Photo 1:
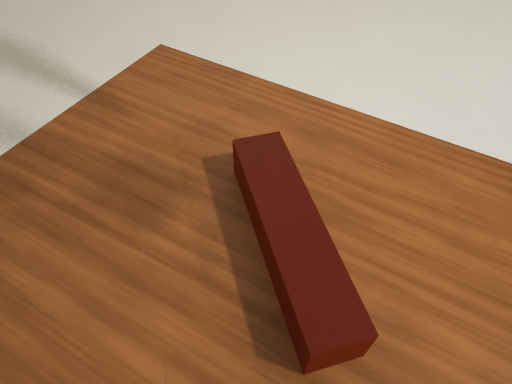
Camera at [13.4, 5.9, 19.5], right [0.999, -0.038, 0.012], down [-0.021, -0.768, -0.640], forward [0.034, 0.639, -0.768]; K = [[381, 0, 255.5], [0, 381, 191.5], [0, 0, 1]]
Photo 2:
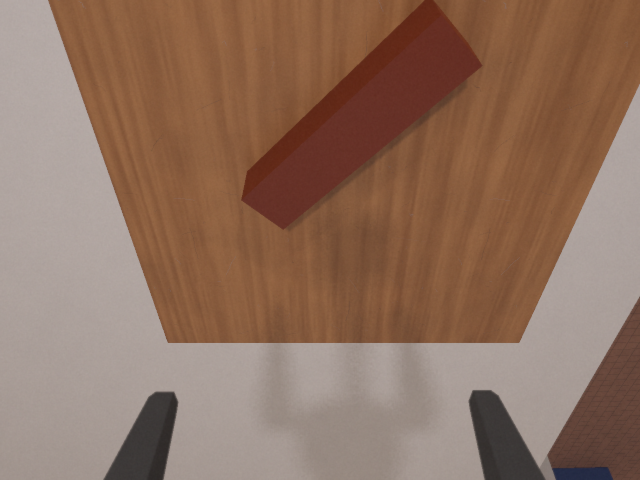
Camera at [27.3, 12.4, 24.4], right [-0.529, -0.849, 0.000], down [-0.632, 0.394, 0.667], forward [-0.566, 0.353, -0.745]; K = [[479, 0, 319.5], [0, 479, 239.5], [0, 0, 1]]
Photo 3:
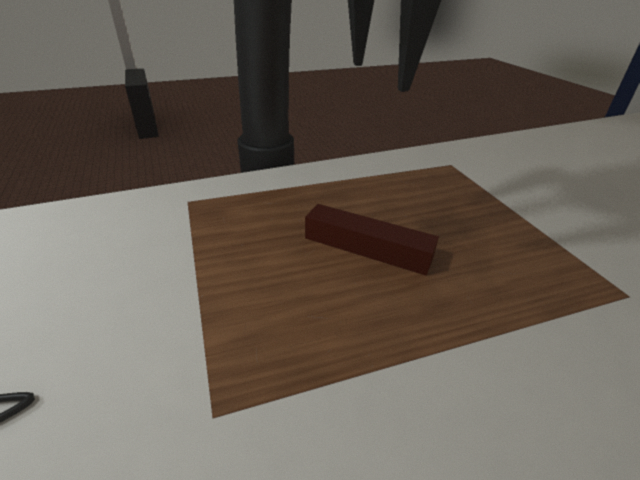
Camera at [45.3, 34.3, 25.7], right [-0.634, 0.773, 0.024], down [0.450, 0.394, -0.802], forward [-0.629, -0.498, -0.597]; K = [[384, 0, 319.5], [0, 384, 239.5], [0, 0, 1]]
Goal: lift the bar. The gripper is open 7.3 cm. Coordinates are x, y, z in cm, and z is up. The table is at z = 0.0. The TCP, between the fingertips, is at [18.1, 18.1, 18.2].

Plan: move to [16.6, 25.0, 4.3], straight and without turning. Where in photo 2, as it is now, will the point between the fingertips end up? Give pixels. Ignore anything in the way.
[225, 207]

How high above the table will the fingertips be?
4.3 cm

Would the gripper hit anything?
No

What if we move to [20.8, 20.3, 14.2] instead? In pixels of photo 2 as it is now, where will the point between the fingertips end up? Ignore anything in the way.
[210, 252]

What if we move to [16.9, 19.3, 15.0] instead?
[309, 333]

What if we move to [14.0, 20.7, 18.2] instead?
[320, 478]

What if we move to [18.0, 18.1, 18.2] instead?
[325, 398]

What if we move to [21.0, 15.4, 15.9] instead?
[355, 217]

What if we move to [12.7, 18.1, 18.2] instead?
[413, 473]

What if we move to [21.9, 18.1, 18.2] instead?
[226, 314]

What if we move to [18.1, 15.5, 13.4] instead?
[395, 227]
